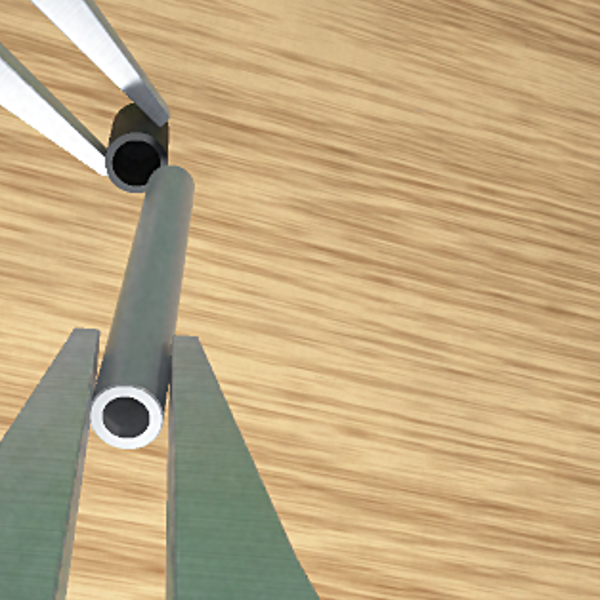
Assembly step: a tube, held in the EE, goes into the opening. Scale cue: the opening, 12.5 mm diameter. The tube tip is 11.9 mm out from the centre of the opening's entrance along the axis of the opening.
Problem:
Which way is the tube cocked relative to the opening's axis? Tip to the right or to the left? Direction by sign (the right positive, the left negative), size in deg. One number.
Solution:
+3
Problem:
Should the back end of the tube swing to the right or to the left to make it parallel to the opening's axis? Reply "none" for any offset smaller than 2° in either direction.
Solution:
Right
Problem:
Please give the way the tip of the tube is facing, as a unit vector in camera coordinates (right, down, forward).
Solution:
[0.10, -0.34, 0.93]
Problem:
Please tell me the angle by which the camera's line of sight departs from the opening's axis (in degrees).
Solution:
17°
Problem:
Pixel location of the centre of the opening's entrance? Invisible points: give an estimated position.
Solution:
(136, 163)
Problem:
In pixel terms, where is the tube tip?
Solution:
(171, 187)
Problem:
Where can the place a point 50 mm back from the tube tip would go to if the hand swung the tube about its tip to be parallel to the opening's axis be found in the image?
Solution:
(169, 263)
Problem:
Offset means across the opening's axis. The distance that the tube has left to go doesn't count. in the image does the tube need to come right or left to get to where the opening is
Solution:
left
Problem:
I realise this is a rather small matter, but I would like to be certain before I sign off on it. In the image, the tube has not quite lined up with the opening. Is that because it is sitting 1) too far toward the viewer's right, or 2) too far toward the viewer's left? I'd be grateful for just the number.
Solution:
1
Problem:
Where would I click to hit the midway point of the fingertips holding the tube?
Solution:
(135, 349)
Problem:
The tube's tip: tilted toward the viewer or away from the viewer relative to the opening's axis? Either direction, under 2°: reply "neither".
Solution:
neither
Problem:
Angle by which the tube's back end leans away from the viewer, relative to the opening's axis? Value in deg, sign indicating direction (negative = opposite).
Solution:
+1
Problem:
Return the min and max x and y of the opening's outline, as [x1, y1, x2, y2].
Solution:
[112, 140, 160, 186]
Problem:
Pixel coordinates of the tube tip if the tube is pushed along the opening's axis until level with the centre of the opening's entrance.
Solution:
(171, 173)
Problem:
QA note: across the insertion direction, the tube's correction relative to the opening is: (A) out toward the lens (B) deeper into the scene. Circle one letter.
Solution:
A
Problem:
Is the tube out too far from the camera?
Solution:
Yes
